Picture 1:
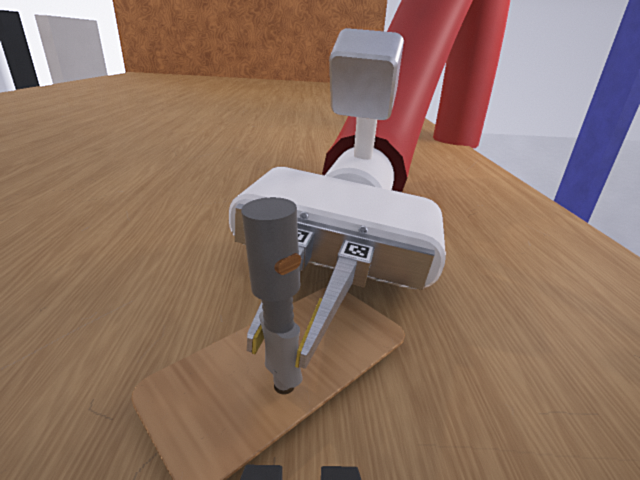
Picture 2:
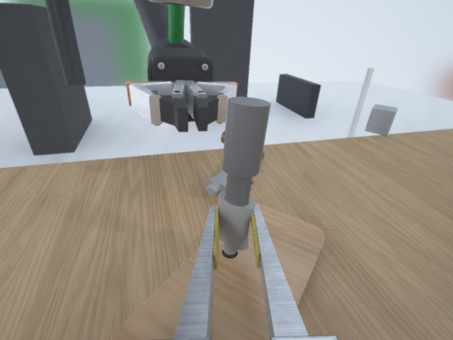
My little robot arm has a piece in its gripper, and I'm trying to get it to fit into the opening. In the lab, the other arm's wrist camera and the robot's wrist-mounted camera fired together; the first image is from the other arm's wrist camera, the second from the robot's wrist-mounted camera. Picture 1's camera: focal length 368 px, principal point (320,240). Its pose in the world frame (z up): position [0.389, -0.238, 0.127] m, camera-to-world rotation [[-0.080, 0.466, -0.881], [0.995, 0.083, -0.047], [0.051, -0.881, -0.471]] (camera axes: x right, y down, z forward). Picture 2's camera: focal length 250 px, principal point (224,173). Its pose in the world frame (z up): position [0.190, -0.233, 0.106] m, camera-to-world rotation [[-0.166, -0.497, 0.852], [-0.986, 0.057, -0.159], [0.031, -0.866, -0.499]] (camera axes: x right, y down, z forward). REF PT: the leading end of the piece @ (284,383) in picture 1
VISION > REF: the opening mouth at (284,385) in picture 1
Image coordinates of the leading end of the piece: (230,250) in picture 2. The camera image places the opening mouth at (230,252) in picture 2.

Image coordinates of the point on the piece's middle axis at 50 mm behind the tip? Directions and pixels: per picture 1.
(275,284)
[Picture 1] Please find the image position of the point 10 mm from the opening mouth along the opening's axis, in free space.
(284,368)
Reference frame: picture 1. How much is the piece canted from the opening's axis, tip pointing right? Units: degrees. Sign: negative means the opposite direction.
4
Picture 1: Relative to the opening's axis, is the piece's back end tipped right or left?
left
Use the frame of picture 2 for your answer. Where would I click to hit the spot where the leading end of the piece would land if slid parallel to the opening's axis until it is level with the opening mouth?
(230,252)
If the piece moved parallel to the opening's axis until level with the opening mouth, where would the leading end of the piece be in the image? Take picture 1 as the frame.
(284,385)
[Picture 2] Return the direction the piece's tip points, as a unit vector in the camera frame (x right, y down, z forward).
[-0.09, 0.88, 0.47]
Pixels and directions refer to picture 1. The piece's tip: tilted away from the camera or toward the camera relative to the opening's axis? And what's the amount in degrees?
away, 1°
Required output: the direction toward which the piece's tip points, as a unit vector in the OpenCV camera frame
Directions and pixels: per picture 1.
[0.01, 0.87, 0.49]
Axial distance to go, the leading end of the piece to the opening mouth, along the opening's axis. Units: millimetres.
1.5 mm
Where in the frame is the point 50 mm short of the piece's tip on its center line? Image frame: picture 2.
(240,167)
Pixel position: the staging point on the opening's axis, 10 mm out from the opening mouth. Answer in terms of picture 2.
(230,238)
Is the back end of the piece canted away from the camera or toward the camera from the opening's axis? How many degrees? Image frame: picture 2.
away, 2°
